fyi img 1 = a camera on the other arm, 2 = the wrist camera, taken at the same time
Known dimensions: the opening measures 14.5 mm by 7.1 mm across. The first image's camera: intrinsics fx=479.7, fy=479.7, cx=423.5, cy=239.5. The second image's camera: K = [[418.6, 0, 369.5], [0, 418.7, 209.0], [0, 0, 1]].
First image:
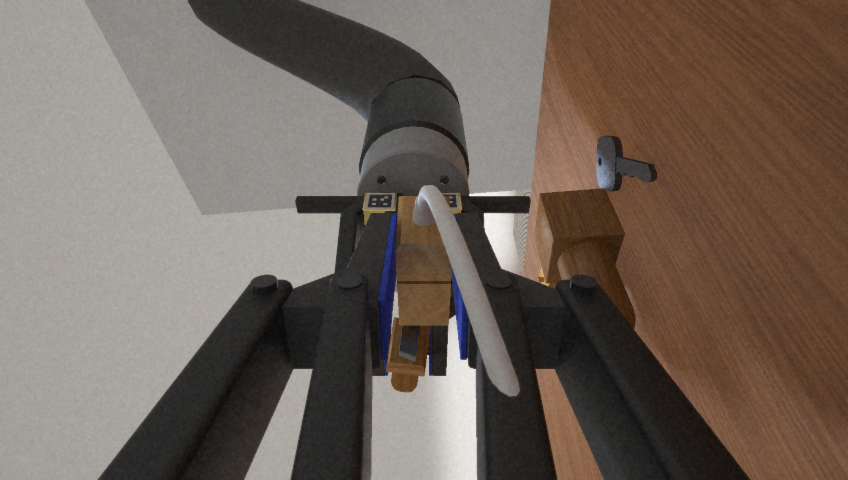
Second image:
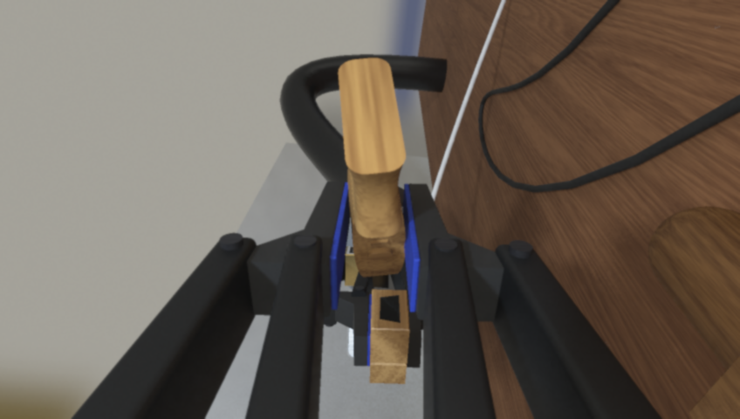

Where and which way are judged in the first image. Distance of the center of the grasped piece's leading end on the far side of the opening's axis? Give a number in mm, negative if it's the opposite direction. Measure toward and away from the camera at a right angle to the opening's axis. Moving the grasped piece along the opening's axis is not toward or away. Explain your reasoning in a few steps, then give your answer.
Leading end at (410, 335), opening at (423, 297)
Gap along the axis ≈ 12.7 mm
Pushed straight in, it lands at (409, 308)
Its miss has a component of 11.1 px to the near side
Scale that way ≈ 2.64 px/mm
Offset = 11.1 / 2.64 = 4.2 mm
So: -4.2
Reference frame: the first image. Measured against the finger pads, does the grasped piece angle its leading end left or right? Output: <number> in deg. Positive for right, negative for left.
2
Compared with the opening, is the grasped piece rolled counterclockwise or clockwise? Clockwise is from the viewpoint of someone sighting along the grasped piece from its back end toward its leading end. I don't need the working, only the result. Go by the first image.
Counterclockwise
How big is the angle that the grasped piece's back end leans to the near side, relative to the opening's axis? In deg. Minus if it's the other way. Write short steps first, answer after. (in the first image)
Leading end at (410, 335)
50 mm back along its center line: (408, 351)
If it were straight, that would be at (412, 415)
The difference has a component of 55.4 px to the far side
At about 2.28 px/mm, that's 55.4 / 2.28 = 24.3 mm
Its back end leans asin(24.3 / 50) = 29° that way, so its leading end points to the near side
So: -29
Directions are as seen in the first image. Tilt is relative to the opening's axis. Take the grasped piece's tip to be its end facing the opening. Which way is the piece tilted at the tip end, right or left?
Right
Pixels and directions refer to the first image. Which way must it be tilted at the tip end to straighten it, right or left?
left
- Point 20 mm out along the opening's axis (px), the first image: (423, 337)
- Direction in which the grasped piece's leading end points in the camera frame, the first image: [0.04, -0.32, -0.95]
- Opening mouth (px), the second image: (389, 308)
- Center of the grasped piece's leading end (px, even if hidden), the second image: (379, 273)
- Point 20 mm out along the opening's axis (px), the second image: (391, 265)
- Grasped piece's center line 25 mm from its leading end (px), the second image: (377, 243)
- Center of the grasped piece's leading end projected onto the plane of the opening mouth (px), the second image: (378, 299)
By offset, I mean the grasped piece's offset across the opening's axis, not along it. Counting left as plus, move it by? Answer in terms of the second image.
-4.4 mm
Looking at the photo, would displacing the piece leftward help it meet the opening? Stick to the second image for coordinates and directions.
No
